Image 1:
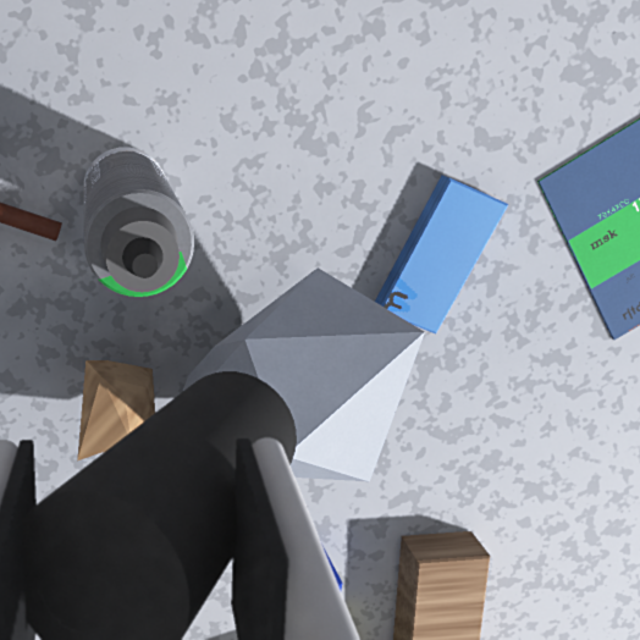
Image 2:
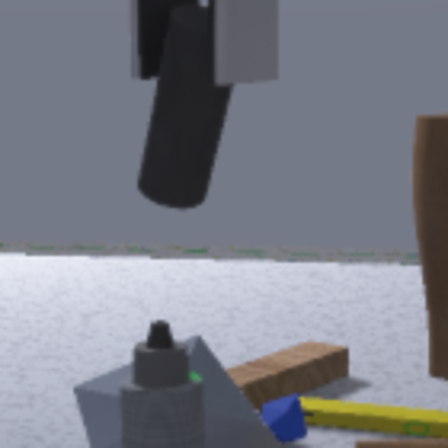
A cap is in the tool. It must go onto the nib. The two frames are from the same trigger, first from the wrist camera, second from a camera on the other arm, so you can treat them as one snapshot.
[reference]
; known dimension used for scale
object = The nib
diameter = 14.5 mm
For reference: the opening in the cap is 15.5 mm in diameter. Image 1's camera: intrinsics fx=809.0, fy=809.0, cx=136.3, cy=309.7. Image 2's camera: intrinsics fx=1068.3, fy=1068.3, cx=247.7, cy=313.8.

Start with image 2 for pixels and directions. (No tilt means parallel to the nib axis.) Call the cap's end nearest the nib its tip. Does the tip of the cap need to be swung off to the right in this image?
Yes.
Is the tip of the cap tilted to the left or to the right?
The tip is tilted to the left.
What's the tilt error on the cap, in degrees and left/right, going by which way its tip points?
12.1° left
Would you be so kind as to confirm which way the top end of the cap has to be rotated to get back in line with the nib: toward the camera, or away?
Away
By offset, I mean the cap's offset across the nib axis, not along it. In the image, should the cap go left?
Yes
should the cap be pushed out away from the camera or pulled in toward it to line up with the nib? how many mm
pulled in toward the camera, 18.9 mm
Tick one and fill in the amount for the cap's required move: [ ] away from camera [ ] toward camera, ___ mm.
Toward camera, 18.9 mm
